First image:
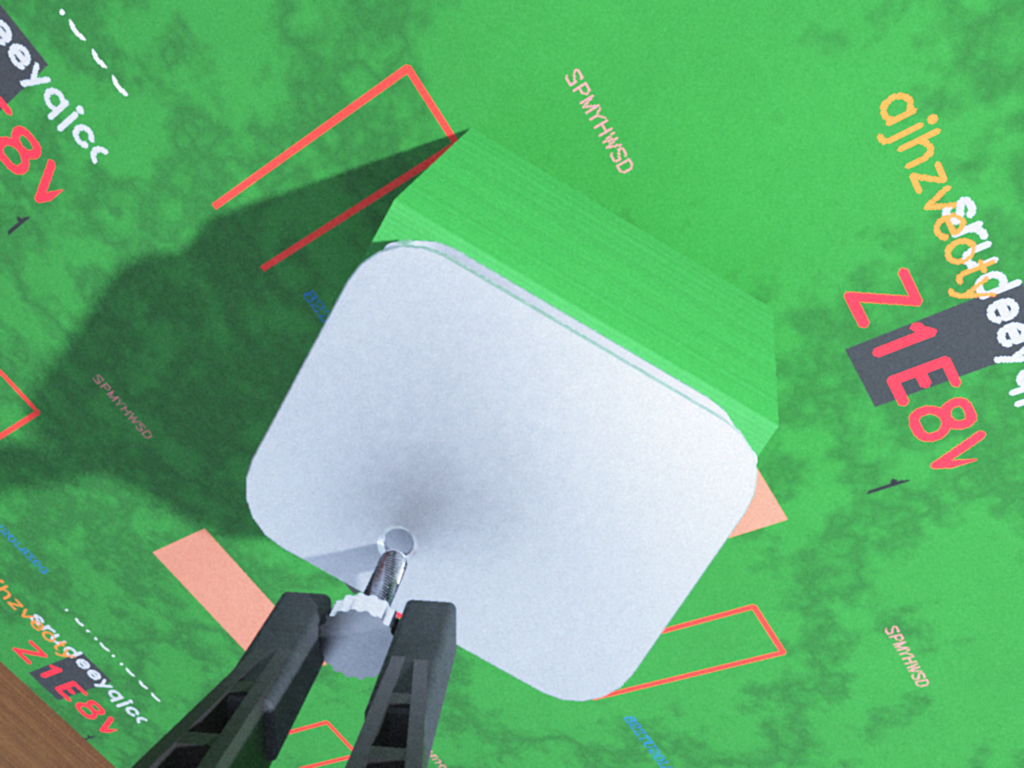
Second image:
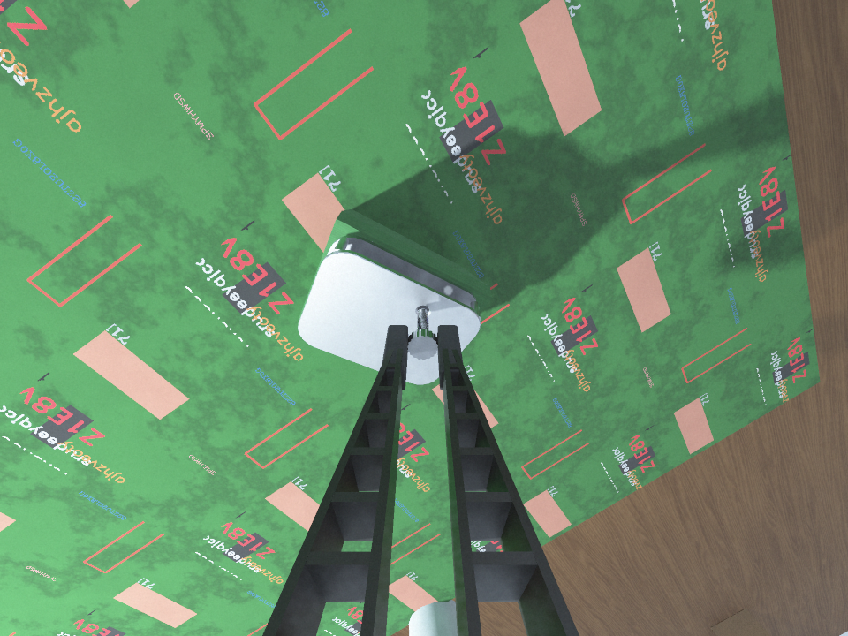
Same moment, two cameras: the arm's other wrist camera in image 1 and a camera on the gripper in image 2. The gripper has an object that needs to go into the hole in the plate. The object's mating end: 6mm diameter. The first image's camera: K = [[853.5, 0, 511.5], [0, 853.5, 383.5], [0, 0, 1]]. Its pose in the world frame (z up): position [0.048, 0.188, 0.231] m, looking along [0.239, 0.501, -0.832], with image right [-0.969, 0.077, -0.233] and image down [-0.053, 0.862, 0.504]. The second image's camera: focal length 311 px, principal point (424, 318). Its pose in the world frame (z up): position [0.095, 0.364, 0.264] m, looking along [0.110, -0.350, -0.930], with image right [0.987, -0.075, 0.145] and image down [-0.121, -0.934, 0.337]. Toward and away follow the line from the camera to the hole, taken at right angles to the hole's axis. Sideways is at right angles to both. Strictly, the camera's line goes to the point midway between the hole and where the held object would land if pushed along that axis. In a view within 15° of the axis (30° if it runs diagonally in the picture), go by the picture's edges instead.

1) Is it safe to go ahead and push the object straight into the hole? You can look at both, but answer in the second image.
Not yet. Swing the object's rear end 5° away from the camera, pivoting on its tip. Move the object 2.0 mm away from the camera. Then guide it straight in.
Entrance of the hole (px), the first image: (397, 544)
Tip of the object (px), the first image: (394, 561)
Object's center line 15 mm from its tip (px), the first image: (377, 599)
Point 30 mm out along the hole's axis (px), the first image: (366, 611)
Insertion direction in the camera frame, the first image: [0.05, -0.21, 0.98]
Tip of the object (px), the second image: (423, 312)
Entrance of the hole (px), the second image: (423, 311)
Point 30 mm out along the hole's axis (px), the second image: (421, 349)
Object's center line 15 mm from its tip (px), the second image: (422, 329)
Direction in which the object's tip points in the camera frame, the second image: [0.00, -0.56, 0.83]
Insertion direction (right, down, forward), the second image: [0.03, -0.62, 0.78]
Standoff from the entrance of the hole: 4.0 mm
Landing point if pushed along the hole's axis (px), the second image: (423, 308)
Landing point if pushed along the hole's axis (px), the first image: (397, 553)

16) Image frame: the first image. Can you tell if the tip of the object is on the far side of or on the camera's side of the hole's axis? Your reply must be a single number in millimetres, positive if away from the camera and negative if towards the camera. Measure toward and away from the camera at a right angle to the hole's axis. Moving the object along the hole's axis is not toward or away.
1.9

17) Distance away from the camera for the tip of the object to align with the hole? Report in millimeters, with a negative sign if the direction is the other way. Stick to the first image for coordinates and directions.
-1.9
